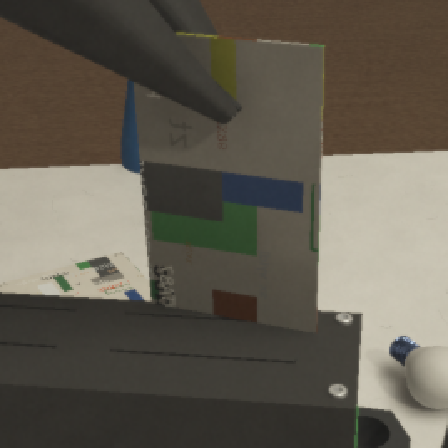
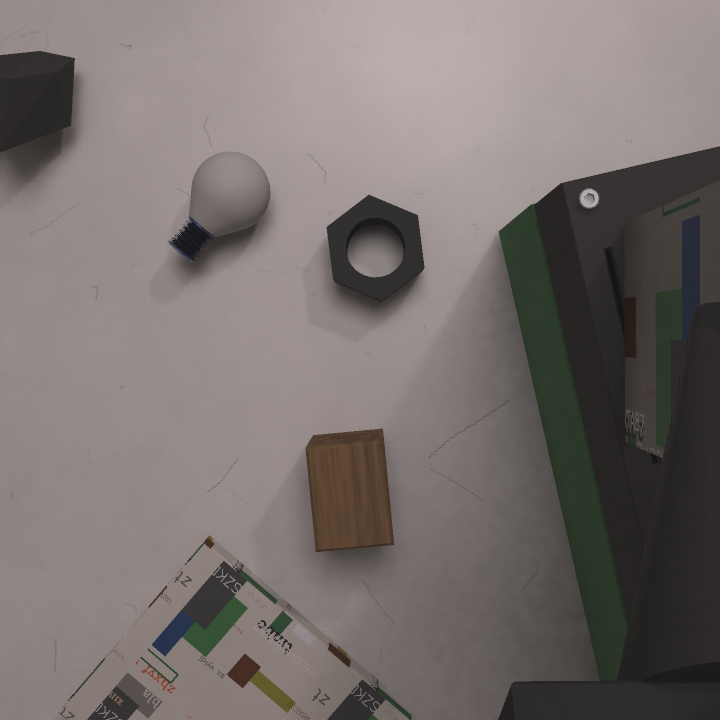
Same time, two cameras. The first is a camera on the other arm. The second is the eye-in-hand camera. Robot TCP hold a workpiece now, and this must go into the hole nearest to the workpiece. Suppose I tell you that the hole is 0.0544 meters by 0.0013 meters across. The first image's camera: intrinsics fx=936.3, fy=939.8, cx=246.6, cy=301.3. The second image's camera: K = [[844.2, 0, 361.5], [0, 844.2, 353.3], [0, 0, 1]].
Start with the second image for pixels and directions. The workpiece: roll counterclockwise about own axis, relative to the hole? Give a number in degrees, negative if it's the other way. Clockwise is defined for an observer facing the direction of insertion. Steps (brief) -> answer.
Across its tip, its midline runs from [625, 228] to [626, 436]
Matched to the hole, that would run from [603, 231] to [648, 433]
So it's rolled about 12° clockwise
Answer: -12
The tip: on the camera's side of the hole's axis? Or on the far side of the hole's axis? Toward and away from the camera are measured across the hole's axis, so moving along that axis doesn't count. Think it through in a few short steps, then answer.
The second image: tip at [626, 332], hole at [632, 357]
The first image: tip at [231, 317], hole at [212, 317]
Let g be the gap along the axis, d the offset away from the second image's camera, and s the offset downward in the second image
s ≈ -5.9 mm
In the second image it looks -1.9 mm out along the axis: 0.29 g + 0.96 d + 0.04 s = -1.9
In the first image it looks -0.4 mm out along the axis: 0.84 g - 0.48 d + 0.23 s = -0.4
Solving: g = 0.1 mm, d = -1.8 mm
Answer: Camera's side
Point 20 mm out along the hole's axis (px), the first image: [209, 260]
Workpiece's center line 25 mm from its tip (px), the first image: [229, 245]
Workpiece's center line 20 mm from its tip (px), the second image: [653, 332]
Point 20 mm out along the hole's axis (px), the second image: [659, 359]
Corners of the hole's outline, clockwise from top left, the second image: [606, 254], [611, 252], [657, 459], [652, 460]
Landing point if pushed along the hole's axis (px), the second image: [626, 332]
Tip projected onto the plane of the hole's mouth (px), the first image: [231, 318]
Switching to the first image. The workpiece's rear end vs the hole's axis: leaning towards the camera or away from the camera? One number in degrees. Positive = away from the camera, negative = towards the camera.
0
